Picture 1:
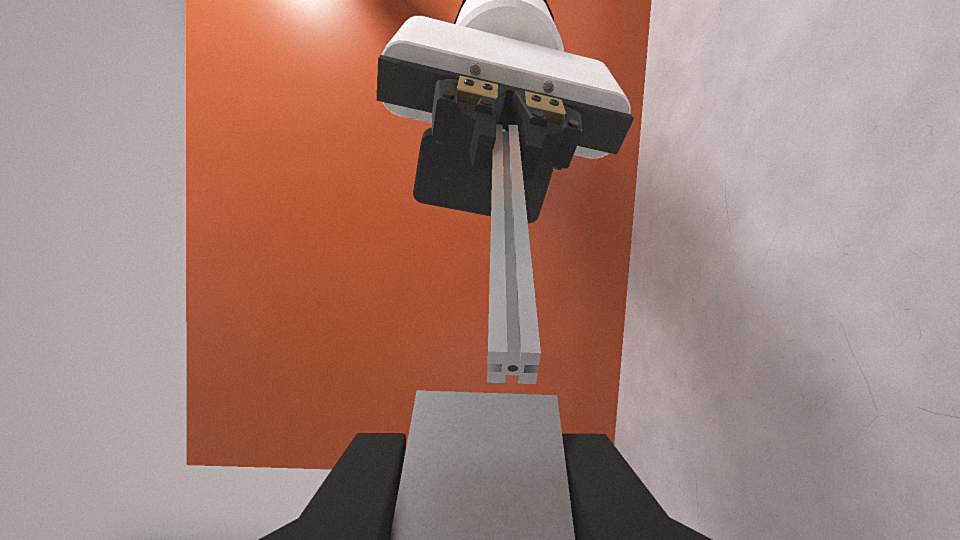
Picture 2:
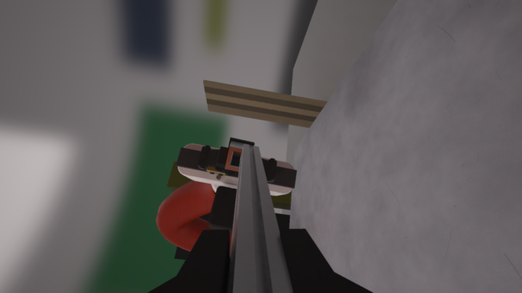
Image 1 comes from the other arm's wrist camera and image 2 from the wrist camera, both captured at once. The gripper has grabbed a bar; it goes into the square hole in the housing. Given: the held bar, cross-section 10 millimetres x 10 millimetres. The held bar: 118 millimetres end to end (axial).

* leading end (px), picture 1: (512, 368)
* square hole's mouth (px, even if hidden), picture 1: (485, 429)
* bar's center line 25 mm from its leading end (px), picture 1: (509, 283)
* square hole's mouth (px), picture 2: (238, 160)
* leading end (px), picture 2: (249, 152)
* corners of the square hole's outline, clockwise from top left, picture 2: (233, 151), (247, 154), (244, 168), (230, 165)
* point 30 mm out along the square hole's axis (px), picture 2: (237, 173)
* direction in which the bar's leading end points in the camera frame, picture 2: [-0.06, -0.21, 0.97]
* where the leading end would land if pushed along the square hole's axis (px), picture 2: (249, 146)
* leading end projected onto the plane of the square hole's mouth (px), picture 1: (515, 469)

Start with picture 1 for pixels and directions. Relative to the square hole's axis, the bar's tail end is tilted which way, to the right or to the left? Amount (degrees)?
0 deg

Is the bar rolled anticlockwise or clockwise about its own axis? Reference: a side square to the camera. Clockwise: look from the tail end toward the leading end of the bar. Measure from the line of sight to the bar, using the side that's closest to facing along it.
anticlockwise

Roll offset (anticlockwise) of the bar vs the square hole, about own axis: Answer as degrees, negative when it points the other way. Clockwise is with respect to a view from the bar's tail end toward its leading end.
0

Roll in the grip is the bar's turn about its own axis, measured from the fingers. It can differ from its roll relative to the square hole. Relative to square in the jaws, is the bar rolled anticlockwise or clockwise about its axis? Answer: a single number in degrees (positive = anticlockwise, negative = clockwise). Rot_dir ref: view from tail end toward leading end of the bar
-12

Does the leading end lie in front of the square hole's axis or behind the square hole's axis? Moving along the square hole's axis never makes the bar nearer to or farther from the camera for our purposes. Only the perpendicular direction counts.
behind

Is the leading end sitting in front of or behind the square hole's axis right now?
behind

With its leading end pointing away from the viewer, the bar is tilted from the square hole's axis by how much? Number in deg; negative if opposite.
0

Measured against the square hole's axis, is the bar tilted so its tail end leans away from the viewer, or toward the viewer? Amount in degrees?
0 deg

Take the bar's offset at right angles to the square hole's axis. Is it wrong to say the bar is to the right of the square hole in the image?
No

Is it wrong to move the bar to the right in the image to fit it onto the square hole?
Yes

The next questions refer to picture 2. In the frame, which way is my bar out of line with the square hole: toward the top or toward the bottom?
top
